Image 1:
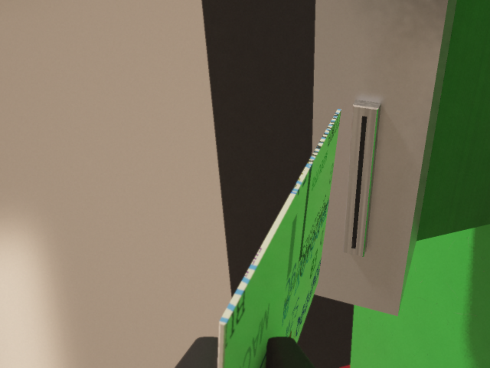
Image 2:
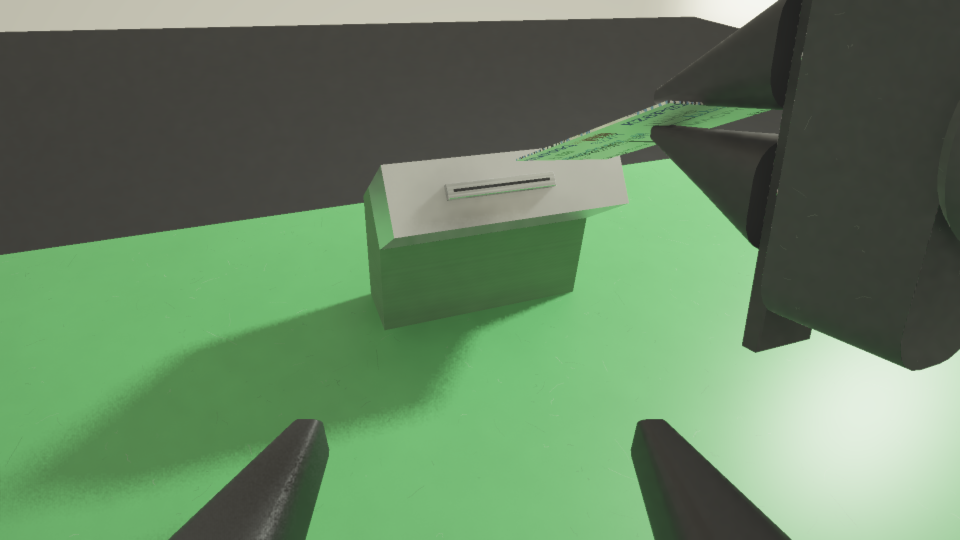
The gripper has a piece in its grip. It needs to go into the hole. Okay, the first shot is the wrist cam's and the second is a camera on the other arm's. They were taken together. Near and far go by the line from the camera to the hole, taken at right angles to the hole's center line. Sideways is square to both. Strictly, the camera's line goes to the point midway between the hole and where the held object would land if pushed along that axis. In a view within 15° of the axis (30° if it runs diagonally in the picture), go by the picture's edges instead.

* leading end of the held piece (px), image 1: [327, 202]
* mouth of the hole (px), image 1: [358, 188]
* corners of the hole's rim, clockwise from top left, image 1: [361, 118], [366, 118], [355, 247], [351, 246]
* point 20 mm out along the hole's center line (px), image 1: [343, 223]
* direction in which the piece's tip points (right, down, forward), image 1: [0.31, -0.42, 0.85]
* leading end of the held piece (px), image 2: [563, 159]
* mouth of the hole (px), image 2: [503, 184]
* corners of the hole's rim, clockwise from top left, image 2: [454, 188], [548, 177], [549, 180], [455, 192]
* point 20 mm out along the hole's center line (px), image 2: [518, 174]
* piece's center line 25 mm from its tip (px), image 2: [599, 147]
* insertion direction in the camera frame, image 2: [-0.32, 0.08, 0.94]
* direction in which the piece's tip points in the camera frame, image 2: [-0.48, 0.03, 0.87]
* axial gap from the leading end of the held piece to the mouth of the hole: 34.1 mm
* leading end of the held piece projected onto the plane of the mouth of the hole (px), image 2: [533, 177]
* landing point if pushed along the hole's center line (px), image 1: [356, 141]

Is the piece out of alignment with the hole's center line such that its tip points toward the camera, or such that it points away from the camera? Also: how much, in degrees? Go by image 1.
away, 10 degrees

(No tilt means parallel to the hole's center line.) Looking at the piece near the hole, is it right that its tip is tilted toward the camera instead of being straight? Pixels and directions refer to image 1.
No

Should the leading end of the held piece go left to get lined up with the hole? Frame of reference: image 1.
no

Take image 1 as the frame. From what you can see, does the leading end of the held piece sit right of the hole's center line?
no

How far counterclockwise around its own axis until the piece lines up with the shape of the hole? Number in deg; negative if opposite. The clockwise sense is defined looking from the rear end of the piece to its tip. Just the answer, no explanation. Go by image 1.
3

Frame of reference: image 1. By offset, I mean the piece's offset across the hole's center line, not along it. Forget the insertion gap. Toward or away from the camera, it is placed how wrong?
Too much toward the camera

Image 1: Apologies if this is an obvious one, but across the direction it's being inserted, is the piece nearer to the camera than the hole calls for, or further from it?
nearer
